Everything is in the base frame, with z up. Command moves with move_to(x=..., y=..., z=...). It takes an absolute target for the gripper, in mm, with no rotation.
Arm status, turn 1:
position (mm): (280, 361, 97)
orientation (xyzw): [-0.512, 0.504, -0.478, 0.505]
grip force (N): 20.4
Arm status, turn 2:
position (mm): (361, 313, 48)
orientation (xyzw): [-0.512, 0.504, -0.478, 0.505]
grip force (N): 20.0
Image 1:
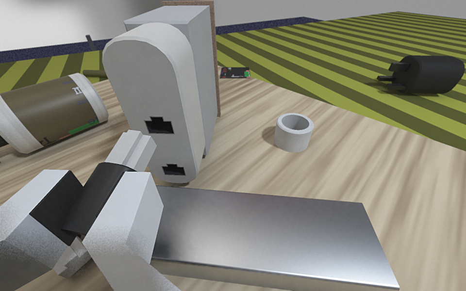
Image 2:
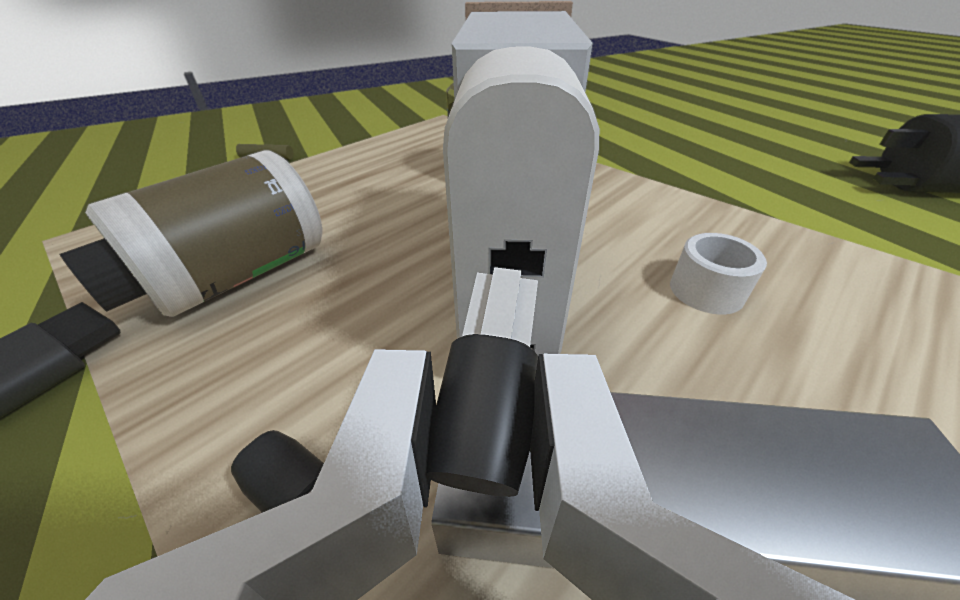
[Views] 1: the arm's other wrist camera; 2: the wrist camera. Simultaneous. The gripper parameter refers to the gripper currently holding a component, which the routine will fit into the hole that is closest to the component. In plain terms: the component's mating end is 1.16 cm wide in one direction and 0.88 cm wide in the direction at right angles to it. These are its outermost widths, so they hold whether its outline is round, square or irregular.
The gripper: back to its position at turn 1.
move_to(x=280, y=361, z=97)
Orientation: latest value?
[-0.512, 0.504, -0.478, 0.505]
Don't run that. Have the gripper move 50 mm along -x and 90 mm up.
move_to(x=311, y=313, z=138)
